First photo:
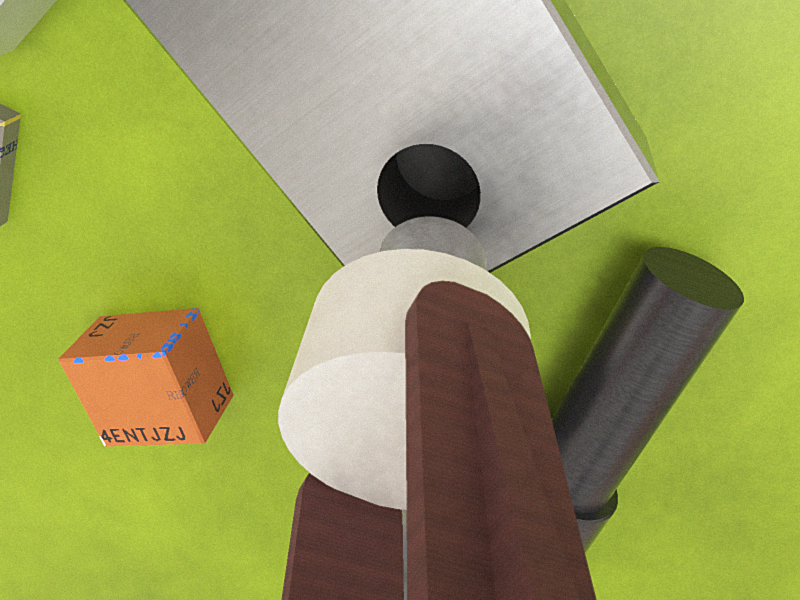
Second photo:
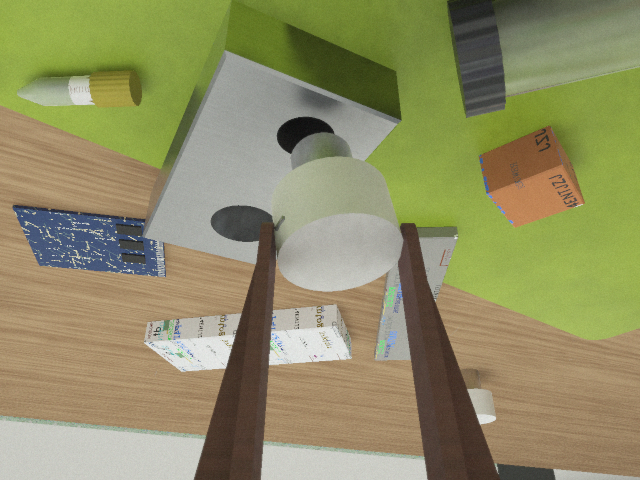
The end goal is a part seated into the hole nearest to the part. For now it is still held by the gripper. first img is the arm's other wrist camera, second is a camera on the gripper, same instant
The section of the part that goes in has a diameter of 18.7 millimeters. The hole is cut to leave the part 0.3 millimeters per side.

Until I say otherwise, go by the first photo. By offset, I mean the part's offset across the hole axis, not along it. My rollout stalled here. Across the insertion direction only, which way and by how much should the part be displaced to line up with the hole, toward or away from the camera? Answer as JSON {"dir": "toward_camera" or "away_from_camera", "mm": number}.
{"dir": "toward_camera", "mm": 5.6}
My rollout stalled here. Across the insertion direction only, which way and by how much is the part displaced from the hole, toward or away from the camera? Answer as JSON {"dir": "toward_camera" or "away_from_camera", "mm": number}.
{"dir": "away_from_camera", "mm": 5.6}
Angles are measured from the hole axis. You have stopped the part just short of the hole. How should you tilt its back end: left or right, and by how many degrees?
Left, 5°
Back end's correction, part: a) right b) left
b
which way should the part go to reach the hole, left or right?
left
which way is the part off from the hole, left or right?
right
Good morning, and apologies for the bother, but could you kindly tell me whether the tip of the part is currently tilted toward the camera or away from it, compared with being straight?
Toward
